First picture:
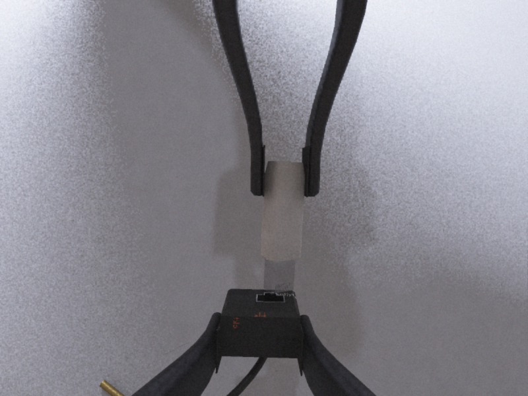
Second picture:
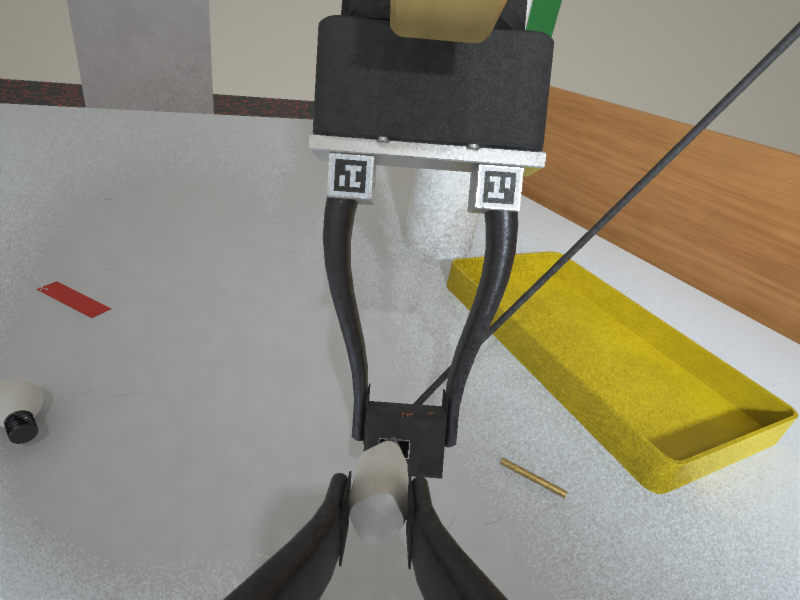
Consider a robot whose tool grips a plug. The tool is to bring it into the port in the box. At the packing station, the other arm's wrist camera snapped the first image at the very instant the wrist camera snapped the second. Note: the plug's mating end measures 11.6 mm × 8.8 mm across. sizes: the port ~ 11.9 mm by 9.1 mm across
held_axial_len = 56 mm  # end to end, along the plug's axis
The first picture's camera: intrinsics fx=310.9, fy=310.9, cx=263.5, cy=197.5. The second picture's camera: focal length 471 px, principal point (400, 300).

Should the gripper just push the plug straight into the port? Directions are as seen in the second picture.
No. Roll the plug 30 degrees clockwise, as seen from its tail end. Shift the plug 3.4 mm right and 0.7 mm away from the camera. Then slide it straight in.
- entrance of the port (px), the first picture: (270, 298)
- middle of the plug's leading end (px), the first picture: (278, 289)
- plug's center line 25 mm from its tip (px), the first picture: (281, 234)
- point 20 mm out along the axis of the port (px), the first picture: (271, 254)
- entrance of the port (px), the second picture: (393, 448)
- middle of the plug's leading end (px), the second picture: (385, 449)
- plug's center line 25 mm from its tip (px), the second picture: (382, 474)
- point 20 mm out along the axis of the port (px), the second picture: (393, 466)
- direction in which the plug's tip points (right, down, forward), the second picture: [0.01, -0.01, 1.00]
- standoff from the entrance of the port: 4.3 mm
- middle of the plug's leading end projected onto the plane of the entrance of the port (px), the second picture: (385, 446)
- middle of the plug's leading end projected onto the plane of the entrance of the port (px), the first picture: (278, 299)
